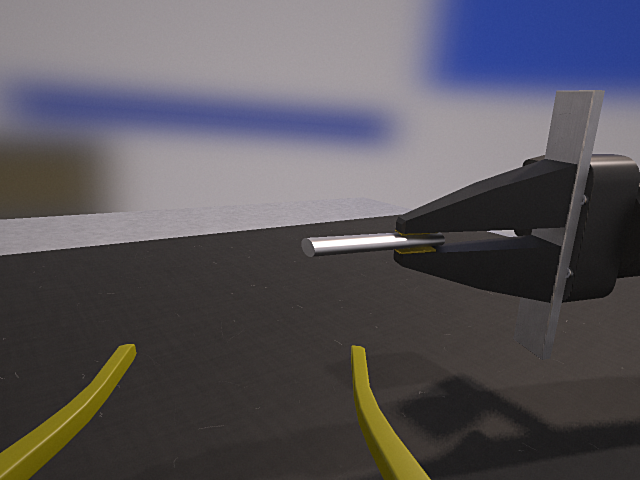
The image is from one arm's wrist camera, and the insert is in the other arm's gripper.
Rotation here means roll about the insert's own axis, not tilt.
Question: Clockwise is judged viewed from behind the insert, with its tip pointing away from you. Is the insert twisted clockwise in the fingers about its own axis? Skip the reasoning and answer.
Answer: No
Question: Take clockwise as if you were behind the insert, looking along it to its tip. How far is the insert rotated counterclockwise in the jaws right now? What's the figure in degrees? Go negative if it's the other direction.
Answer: 10
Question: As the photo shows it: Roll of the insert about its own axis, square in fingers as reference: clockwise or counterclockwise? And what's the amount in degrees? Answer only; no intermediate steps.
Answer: Clockwise, 10°
